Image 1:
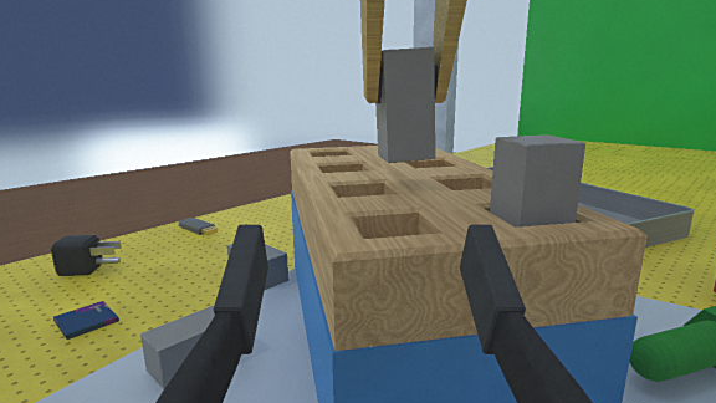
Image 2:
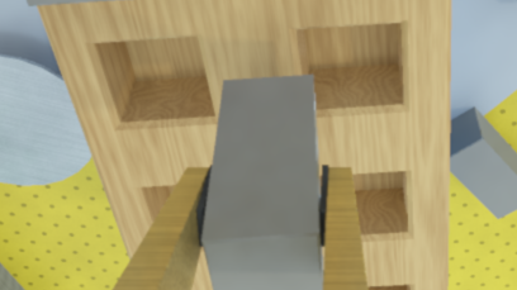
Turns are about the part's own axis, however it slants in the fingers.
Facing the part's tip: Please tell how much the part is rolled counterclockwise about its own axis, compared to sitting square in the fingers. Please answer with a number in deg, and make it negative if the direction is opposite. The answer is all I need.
-2

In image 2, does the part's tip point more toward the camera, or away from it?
Away

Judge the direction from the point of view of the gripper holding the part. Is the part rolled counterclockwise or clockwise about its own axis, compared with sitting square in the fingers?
Counterclockwise
